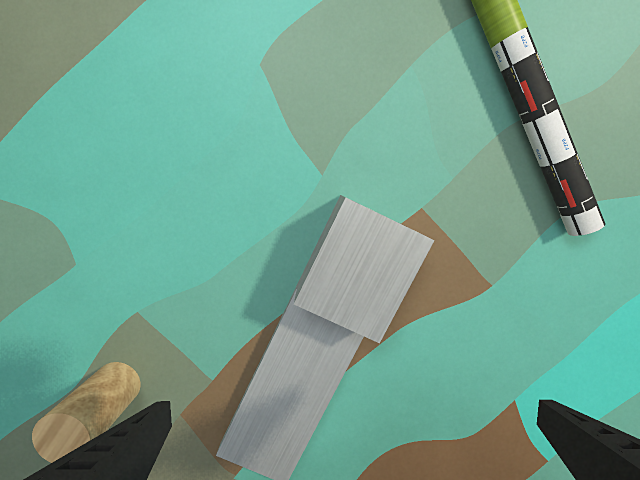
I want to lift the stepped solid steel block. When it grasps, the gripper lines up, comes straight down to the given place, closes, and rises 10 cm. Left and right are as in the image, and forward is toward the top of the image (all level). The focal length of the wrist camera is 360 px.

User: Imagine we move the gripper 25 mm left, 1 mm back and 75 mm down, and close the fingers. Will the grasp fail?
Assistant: Yes

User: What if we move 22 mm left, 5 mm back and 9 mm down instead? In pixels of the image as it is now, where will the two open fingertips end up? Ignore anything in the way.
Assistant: (113, 410) and (447, 409)

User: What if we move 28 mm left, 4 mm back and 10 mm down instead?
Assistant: (94, 405) and (428, 403)
